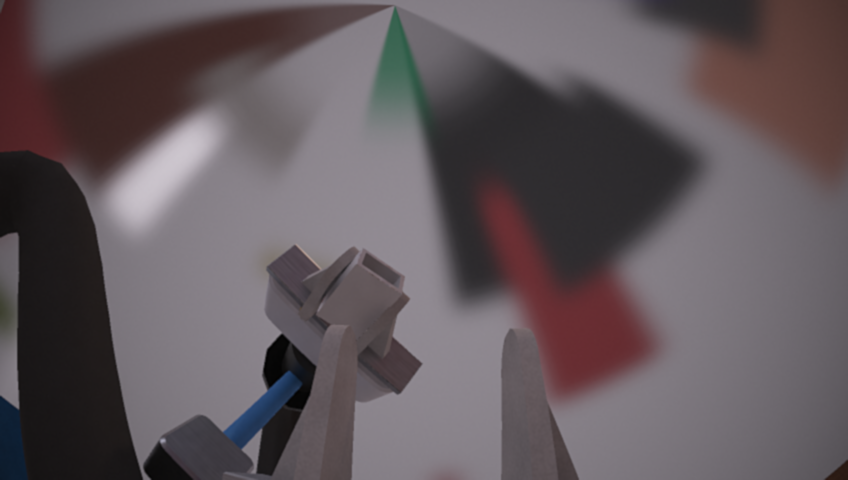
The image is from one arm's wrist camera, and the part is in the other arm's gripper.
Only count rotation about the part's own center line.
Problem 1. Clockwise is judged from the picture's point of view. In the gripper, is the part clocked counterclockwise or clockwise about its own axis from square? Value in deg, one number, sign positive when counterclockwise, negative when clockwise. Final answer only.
18

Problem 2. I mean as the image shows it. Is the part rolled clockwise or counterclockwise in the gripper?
Counterclockwise

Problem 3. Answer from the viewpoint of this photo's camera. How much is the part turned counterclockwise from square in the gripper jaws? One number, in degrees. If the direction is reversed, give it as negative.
18

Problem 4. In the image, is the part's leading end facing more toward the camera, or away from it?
Toward

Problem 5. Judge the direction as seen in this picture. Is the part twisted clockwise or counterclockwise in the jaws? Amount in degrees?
Counterclockwise, 18°
